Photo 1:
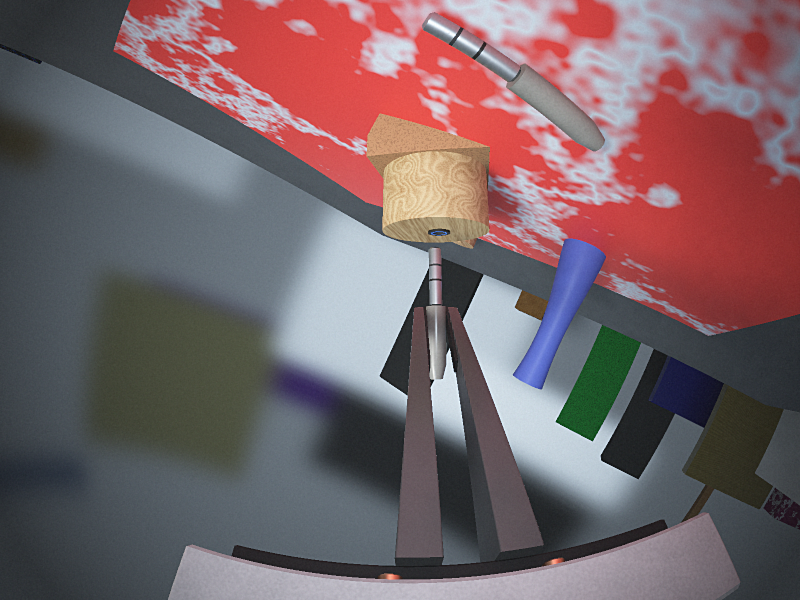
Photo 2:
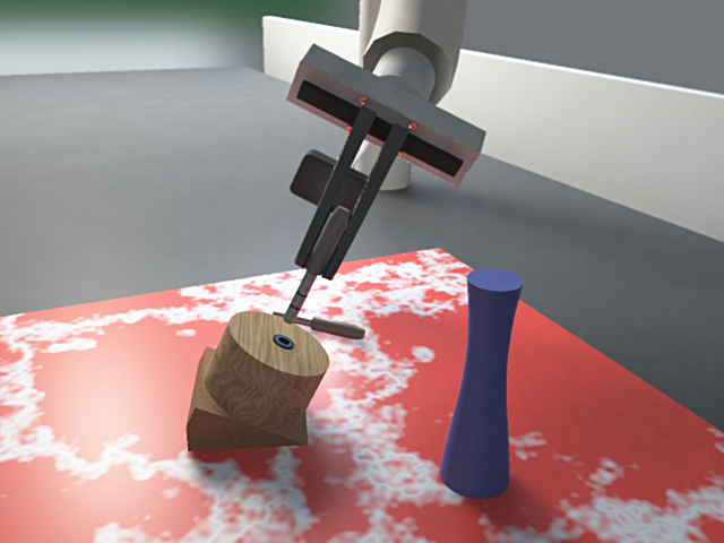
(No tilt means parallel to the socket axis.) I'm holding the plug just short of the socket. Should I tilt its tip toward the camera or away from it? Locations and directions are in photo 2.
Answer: Away from the camera.
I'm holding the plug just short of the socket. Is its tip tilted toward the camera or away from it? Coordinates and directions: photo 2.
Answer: Toward the camera.
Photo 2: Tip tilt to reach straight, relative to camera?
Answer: 6° away from the camera.
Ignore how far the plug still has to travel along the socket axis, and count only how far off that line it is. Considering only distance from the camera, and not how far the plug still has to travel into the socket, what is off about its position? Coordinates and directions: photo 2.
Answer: It is too far from the camera
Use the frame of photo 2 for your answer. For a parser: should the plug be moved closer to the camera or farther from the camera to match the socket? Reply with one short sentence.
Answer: It should be moved closer to the camera.
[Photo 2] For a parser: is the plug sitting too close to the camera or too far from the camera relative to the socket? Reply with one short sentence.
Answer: It is too far from the camera.
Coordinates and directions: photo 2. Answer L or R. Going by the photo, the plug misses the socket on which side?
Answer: L
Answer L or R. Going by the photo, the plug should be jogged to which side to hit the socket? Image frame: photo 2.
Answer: R
